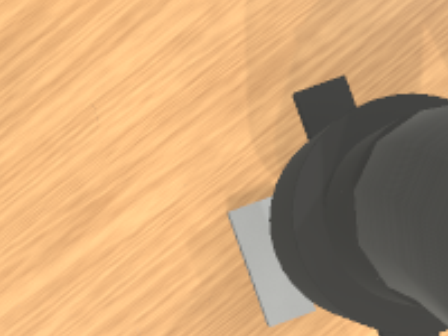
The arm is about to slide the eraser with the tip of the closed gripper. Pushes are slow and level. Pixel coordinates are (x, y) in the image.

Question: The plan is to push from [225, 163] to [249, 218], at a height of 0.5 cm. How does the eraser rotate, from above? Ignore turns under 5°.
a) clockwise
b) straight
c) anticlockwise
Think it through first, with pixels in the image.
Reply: In the image, it goes mostly down.
The center of mass is at [270, 261].
The push's line passes through the center of mass.
Pushing down, through the center of mass, slides it with almost no turn.
Answer: b
